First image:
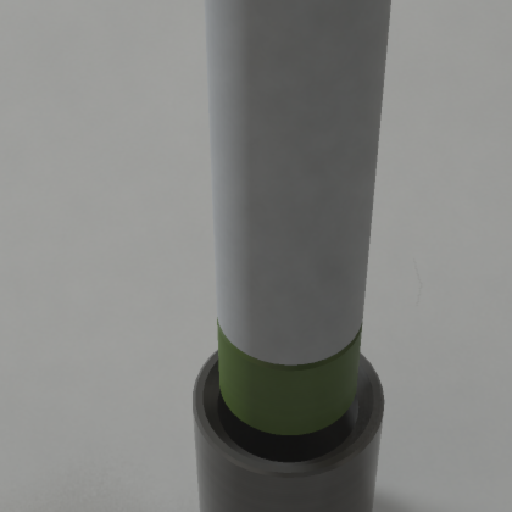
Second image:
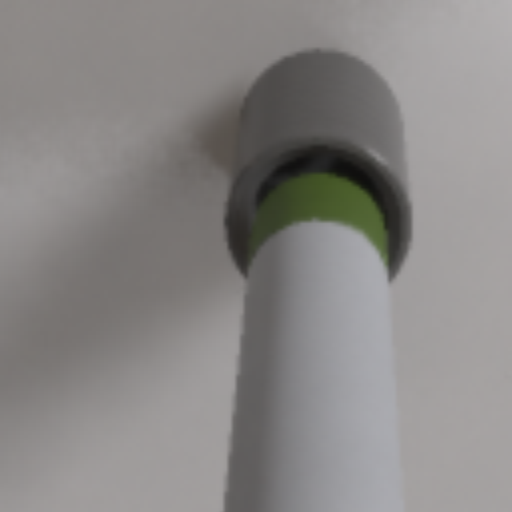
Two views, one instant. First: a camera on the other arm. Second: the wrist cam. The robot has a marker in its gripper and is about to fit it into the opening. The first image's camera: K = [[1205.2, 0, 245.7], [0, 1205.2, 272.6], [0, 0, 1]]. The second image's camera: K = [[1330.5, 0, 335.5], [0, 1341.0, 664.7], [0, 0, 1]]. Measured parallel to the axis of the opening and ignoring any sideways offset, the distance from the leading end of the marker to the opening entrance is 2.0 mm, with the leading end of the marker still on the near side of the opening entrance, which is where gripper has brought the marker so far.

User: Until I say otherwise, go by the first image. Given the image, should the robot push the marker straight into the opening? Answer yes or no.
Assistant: Yes. It's lined up and straight, so guide it straight in.
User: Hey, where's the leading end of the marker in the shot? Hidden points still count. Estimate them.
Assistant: [288, 384]
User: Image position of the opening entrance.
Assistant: [288, 395]
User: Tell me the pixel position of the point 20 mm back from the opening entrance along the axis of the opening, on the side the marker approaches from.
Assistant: [290, 280]
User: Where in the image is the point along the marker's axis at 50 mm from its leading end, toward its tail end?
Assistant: [296, 30]
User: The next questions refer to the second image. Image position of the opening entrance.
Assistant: [318, 229]
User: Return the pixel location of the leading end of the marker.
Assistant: [318, 236]
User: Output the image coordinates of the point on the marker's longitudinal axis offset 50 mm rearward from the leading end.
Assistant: [314, 475]
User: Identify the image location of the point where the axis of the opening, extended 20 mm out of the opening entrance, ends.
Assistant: [317, 308]
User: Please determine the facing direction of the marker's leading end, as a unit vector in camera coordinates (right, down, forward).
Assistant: [0.00, -0.68, 0.73]
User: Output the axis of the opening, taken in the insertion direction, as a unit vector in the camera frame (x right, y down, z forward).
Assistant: [0.00, -0.68, 0.74]
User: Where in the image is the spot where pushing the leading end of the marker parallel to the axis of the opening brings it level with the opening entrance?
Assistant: [318, 229]
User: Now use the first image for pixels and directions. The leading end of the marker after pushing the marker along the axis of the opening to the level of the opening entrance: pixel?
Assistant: [287, 395]
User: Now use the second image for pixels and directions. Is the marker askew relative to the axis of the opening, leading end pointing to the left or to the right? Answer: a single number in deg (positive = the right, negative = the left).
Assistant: 0
